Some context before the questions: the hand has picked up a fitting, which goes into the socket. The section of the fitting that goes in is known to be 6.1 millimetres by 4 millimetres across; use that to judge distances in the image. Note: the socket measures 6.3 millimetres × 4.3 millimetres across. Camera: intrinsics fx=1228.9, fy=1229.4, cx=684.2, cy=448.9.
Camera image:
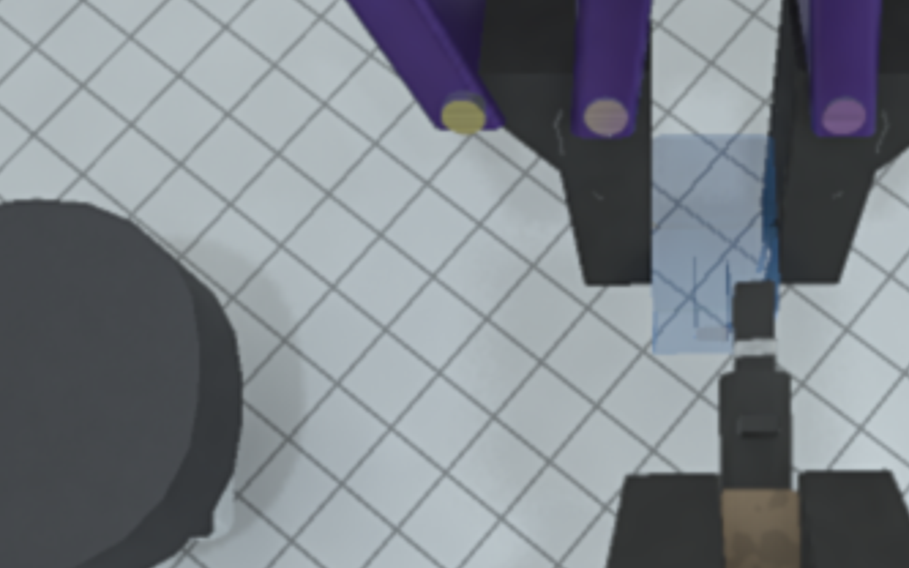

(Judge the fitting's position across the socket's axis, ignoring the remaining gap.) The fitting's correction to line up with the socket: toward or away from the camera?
Away
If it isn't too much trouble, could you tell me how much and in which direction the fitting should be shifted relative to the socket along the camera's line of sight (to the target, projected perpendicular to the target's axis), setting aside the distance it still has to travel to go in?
31.8 mm away from the camera
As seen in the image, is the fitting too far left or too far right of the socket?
Too far right
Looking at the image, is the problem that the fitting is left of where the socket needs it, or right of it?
It's right of it.
